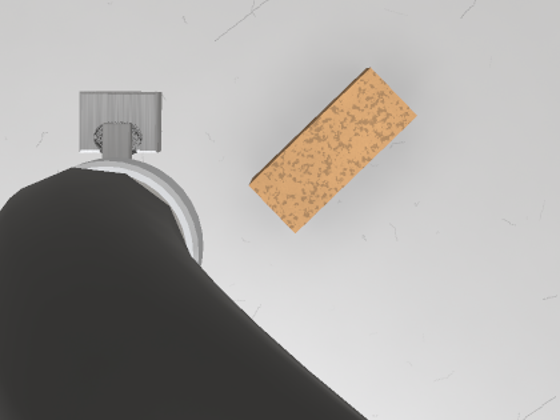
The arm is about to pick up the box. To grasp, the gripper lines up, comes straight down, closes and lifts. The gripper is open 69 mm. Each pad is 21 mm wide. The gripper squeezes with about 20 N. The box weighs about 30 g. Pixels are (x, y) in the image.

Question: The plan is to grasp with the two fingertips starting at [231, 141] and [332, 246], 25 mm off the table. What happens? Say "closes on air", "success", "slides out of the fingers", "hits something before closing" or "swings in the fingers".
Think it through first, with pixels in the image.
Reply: Way in: clear.
The fingers overlap it by 24 mm from their tips.
Width at the pads: 30 mm
Once gripped, the pads press on it head-on.
Weight: about 30 g
Center of mass: [331, 148], 33 mm horizontally from the middle of where it's gripped
The pads can hold that.
Answer: success
